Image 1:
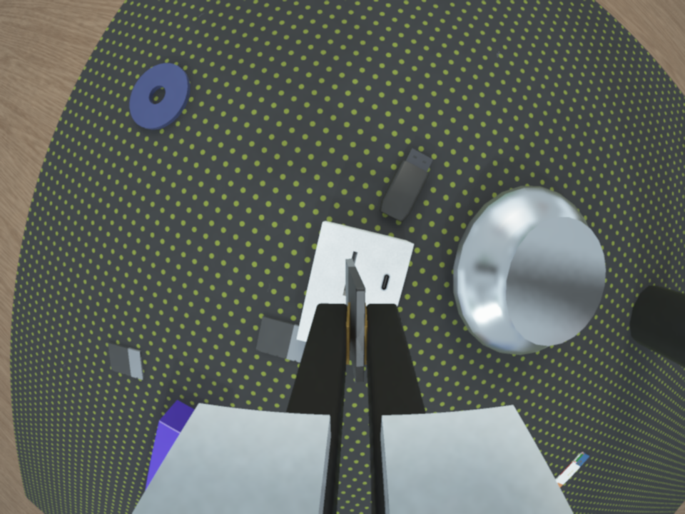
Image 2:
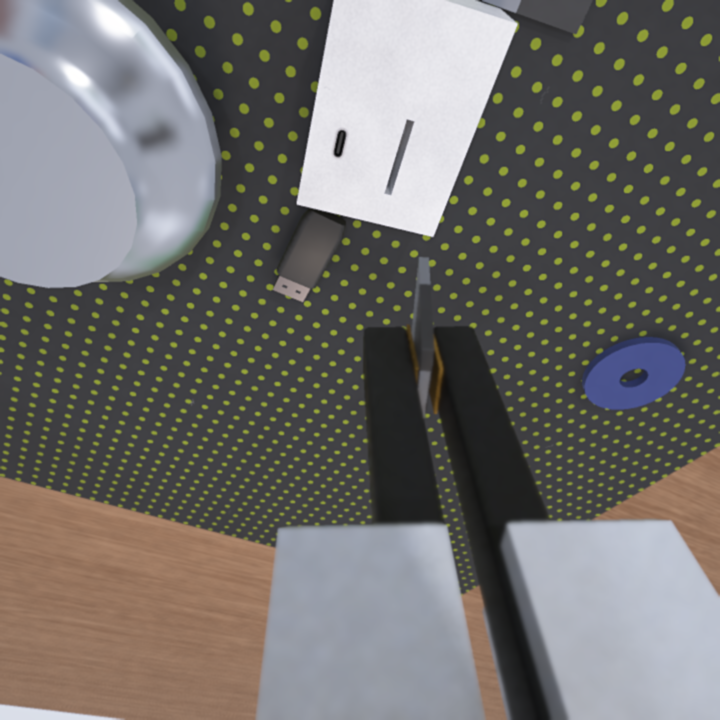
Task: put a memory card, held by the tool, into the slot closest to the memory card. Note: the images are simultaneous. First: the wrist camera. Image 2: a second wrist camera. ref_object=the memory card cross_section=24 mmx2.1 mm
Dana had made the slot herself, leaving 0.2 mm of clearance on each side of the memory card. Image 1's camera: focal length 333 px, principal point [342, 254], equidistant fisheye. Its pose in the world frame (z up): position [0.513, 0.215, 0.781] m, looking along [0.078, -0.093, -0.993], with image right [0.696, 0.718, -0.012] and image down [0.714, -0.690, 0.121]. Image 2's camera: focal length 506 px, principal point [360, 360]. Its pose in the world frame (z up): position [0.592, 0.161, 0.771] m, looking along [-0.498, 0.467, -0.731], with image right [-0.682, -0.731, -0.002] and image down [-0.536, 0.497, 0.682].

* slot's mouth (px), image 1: [350, 274]
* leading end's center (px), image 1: [348, 295]
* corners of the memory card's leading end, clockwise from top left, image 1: [345, 258], [352, 258], [352, 330], [345, 330]
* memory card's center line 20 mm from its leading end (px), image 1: [355, 319]
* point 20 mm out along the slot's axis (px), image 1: [350, 281]
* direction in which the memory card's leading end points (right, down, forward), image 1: [-0.06, -0.19, 0.98]
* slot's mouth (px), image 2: [398, 159]
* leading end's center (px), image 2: [418, 304]
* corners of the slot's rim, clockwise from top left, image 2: [406, 119], [414, 121], [391, 195], [384, 193]
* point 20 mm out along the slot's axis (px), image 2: [402, 186]
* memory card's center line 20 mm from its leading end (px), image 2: [420, 360]
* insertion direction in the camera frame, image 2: [0.00, -0.68, 0.73]
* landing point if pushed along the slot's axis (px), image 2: [401, 176]
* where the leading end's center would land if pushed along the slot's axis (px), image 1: [347, 263]

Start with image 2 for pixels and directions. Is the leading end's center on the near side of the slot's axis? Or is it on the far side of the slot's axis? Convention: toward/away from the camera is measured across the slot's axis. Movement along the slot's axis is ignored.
far side

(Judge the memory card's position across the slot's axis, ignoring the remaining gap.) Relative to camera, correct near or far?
Near

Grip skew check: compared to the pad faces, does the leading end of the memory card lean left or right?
right

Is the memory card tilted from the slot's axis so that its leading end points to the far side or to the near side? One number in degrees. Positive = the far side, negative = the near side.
+5

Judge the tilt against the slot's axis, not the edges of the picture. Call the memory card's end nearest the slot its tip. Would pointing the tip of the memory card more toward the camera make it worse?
No

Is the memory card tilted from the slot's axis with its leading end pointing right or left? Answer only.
right

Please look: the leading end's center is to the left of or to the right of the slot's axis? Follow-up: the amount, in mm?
0 mm

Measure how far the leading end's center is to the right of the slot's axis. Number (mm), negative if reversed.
0

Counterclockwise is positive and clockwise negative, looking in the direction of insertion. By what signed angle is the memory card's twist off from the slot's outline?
+14°
